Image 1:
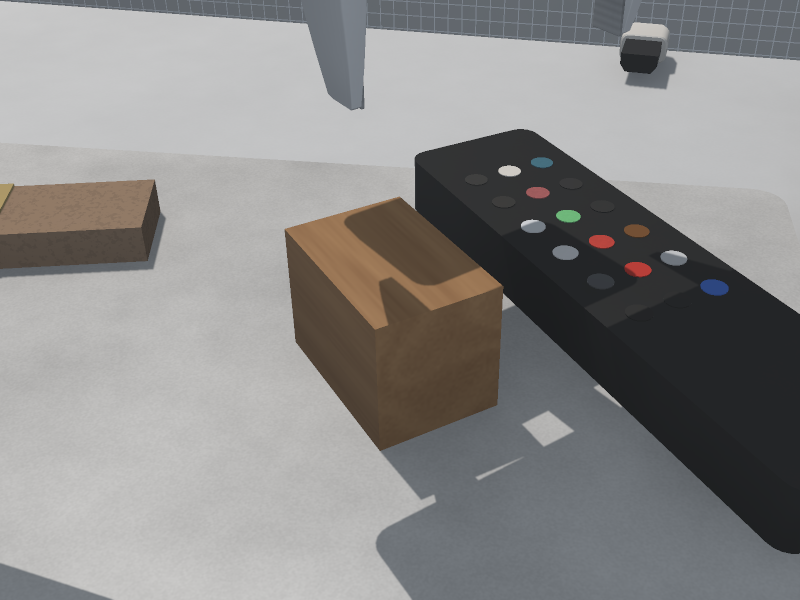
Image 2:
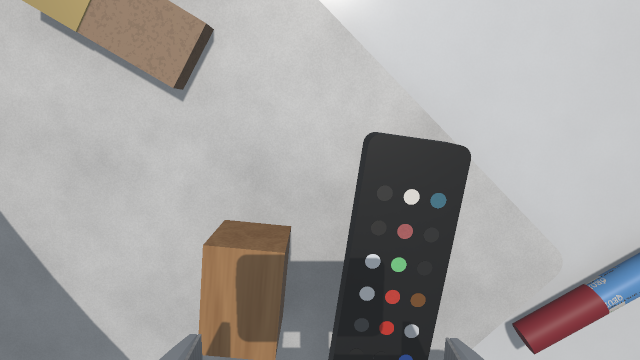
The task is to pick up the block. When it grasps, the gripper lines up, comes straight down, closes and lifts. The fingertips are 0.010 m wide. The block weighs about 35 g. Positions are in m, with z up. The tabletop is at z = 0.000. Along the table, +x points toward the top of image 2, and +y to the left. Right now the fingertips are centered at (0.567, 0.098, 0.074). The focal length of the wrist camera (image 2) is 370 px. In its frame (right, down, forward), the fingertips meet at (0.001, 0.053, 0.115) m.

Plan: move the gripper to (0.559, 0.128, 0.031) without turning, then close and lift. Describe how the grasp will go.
It's held firmly, and lifts cleanly.
